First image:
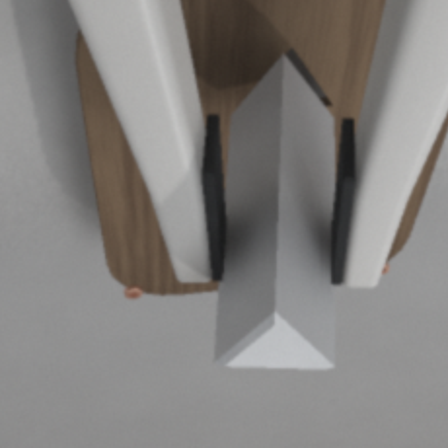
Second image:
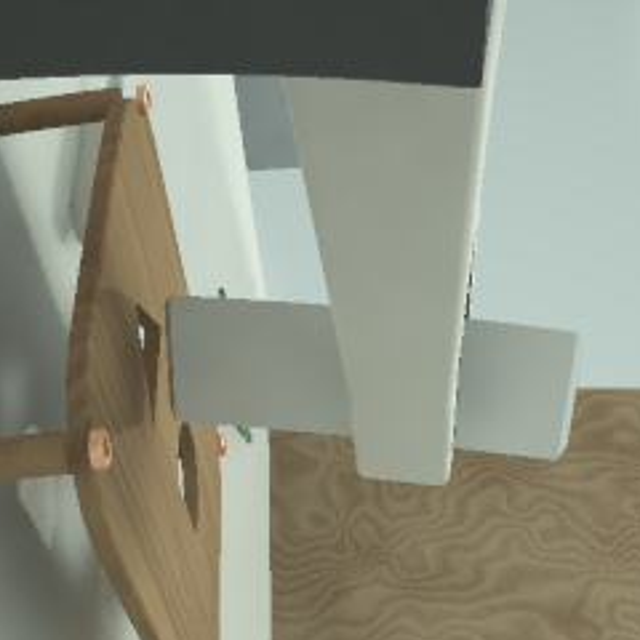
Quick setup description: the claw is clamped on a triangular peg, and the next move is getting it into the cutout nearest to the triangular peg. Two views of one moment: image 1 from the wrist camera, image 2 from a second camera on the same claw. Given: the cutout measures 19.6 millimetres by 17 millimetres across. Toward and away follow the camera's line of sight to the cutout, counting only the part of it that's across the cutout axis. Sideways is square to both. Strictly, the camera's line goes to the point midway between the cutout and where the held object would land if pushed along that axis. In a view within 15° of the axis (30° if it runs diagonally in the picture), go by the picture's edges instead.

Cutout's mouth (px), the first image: [286, 89]
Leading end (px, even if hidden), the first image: [283, 92]
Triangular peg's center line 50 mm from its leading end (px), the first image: [275, 325]
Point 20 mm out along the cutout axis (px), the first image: [305, 168]
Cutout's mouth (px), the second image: [150, 353]
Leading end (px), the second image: [176, 343]
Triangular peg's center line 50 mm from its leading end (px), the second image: [537, 376]
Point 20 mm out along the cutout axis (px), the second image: [289, 342]
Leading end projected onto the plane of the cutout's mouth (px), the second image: [144, 346]
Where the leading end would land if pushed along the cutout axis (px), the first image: [279, 75]
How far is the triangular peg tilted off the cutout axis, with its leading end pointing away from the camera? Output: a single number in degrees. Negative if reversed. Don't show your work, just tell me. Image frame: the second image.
+7
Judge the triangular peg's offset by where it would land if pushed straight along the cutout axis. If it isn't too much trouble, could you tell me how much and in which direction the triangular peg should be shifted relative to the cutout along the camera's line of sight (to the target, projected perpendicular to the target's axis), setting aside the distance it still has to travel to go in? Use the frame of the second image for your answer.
4.0 mm away from the camera
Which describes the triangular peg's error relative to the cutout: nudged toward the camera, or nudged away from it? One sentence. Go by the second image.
It's nudged toward the camera.
